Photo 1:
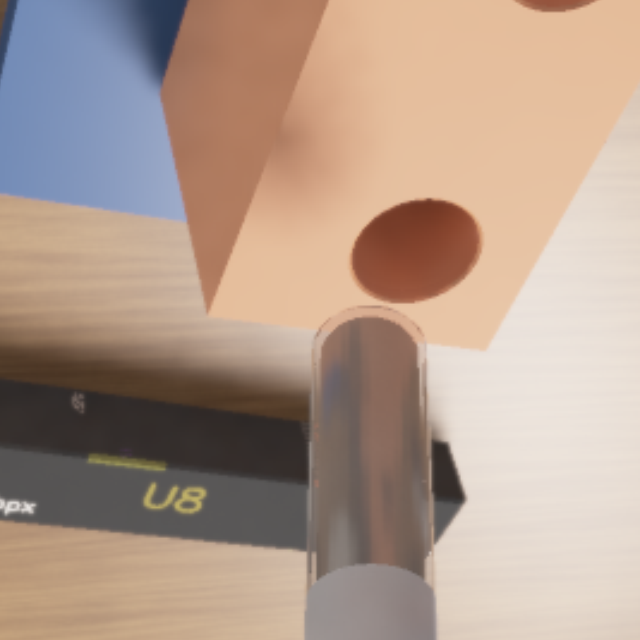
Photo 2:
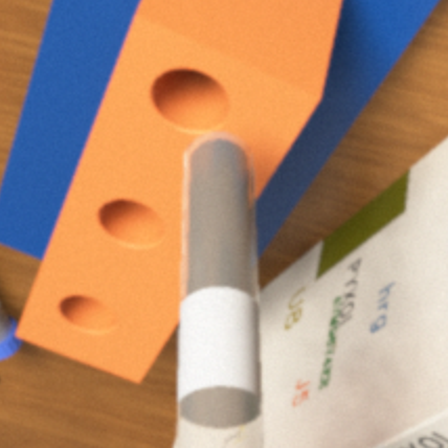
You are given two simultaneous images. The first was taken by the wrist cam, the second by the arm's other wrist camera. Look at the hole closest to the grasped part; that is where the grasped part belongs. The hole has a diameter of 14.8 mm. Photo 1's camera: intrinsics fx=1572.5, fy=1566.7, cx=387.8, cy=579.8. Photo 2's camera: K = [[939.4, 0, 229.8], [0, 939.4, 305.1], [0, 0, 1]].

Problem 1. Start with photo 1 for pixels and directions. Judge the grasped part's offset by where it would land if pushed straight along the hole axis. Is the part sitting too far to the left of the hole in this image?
Yes
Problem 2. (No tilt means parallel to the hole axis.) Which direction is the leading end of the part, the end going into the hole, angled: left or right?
right
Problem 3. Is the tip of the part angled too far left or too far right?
Too far right
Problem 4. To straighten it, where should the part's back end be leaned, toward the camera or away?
It should be leaned away from the camera.
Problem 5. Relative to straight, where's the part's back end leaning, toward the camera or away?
It's leaning toward the camera.
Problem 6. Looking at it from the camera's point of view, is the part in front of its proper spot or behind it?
front
